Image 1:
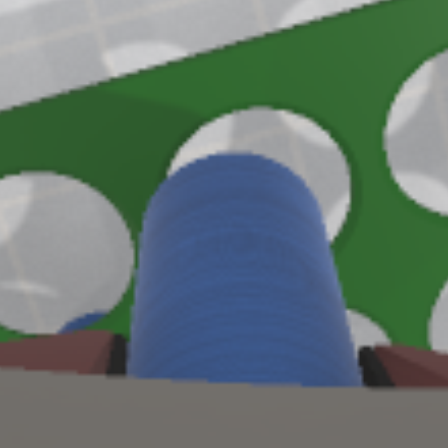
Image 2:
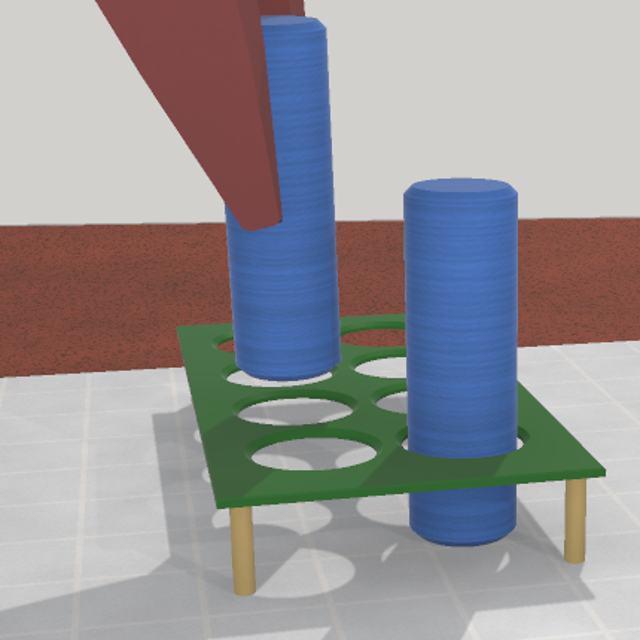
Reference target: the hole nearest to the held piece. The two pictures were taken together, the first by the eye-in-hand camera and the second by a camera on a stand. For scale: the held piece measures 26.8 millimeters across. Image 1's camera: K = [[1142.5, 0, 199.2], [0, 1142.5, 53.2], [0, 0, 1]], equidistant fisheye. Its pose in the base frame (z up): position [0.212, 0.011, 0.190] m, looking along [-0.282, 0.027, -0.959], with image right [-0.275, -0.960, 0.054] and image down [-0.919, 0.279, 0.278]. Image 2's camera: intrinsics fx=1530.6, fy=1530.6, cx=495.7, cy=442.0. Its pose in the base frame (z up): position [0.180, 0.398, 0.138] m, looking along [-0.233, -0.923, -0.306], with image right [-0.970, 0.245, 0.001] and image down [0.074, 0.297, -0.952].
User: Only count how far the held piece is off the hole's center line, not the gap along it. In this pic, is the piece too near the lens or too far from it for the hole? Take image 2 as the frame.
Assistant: Too near
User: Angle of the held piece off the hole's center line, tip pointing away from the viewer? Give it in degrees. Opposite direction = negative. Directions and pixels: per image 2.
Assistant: 3
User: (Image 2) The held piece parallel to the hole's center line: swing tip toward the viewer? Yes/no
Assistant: yes
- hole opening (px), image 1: [259, 200]
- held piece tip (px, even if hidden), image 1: [232, 231]
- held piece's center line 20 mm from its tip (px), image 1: [237, 294]
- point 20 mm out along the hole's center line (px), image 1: [273, 256]
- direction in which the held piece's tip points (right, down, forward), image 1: [0.00, -0.27, 0.96]
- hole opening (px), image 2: [295, 406]
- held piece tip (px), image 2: [289, 367]
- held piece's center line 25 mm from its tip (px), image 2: [283, 272]
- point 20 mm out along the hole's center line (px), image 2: [292, 331]
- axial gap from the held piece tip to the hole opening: 12 mm
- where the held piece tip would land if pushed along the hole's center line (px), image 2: [291, 411]
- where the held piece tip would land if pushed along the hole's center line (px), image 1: [226, 199]
